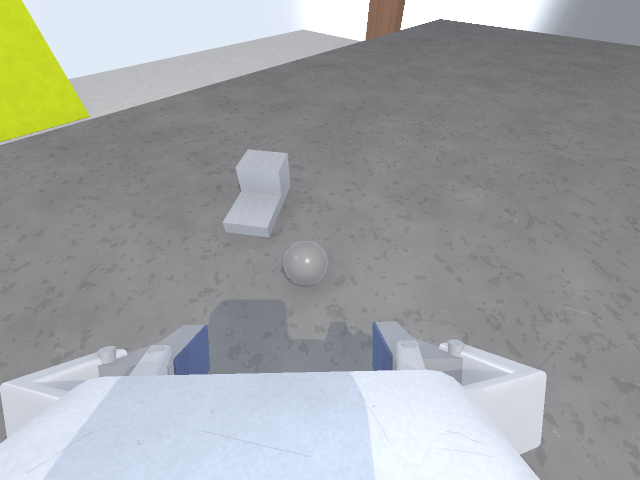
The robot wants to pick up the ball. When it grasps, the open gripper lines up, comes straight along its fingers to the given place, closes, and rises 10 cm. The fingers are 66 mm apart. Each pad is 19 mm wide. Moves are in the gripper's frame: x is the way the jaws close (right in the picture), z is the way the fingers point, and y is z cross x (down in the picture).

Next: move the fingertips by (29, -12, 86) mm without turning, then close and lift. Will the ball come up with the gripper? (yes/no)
no

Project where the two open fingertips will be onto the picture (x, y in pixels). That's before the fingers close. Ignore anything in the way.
(294, 269) and (387, 268)
